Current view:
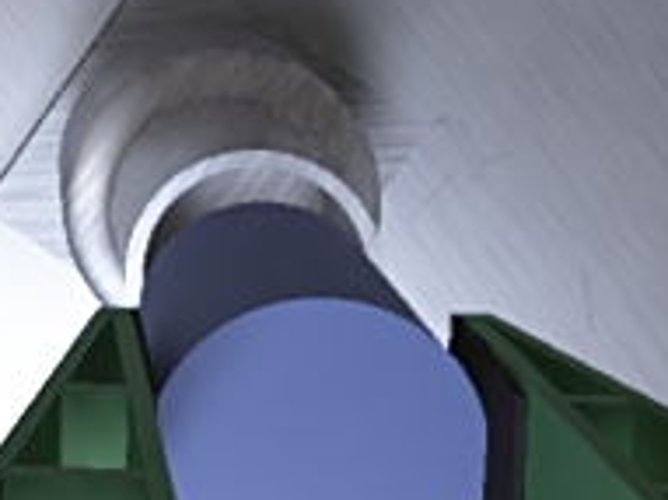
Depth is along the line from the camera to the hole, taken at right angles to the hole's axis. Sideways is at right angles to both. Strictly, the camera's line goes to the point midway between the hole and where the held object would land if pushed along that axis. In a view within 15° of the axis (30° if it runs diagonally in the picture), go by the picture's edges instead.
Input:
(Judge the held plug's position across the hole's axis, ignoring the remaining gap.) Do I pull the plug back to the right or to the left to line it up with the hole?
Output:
right
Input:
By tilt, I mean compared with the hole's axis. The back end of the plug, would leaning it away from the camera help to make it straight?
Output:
No
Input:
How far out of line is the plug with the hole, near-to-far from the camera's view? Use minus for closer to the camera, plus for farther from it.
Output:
-7 mm
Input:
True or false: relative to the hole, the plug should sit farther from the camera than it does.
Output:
True
